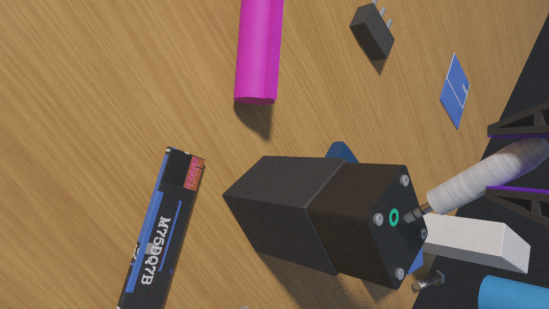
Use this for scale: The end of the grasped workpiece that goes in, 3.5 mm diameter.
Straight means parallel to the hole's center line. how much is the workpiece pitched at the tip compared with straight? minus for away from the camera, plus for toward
-9°

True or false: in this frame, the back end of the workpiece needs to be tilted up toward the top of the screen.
False

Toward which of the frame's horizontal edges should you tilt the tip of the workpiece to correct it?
Toward the top edge
